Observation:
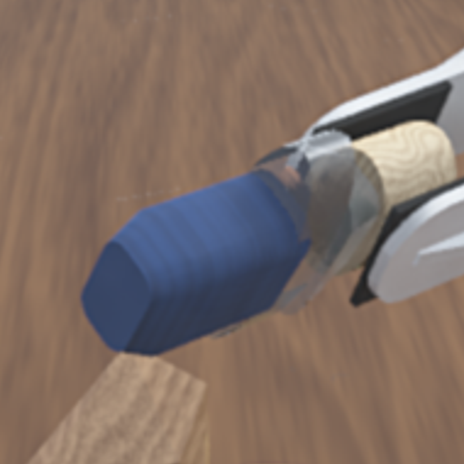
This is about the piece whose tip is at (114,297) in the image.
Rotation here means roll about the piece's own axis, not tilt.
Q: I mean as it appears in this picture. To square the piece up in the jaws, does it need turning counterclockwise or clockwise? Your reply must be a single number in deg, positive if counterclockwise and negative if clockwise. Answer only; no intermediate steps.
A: +8

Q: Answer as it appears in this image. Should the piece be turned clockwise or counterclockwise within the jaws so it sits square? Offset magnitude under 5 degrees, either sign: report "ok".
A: Counterclockwise

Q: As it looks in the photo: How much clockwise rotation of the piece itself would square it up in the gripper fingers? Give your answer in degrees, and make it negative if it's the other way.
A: -8

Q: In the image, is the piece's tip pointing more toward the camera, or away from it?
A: Toward

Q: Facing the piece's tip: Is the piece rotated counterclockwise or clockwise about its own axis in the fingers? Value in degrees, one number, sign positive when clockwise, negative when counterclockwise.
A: +8
